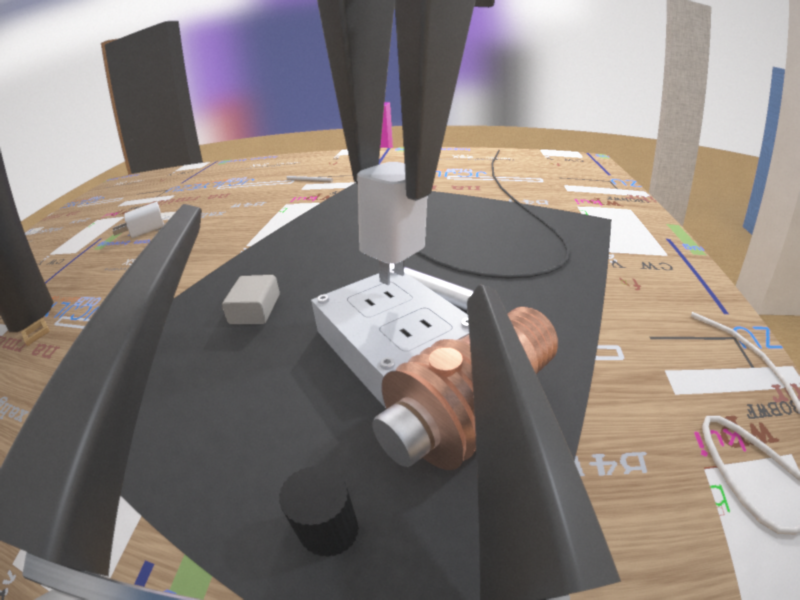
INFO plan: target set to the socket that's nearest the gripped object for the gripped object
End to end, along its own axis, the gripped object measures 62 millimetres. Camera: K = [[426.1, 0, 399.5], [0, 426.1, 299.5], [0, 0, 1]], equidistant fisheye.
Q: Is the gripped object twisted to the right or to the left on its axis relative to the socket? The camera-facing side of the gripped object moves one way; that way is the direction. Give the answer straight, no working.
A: right
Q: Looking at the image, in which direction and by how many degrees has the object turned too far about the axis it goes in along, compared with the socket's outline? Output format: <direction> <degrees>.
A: counterclockwise 17.6
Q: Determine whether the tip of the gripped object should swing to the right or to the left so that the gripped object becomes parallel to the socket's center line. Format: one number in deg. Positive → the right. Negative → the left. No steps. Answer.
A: 4.4
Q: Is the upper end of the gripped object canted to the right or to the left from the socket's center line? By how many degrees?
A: 4.4° right
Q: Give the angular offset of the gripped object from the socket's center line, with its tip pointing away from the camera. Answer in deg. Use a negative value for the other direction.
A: 0.8
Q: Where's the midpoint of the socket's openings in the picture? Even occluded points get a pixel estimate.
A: (379, 298)
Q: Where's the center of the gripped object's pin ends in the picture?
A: (391, 279)
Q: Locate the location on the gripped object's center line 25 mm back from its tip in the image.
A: (392, 238)
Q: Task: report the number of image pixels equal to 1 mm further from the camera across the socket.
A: 1.0
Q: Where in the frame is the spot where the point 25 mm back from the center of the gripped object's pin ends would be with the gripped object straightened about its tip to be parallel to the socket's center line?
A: (388, 238)
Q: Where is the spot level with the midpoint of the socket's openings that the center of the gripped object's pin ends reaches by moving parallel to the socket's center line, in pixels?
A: (393, 297)
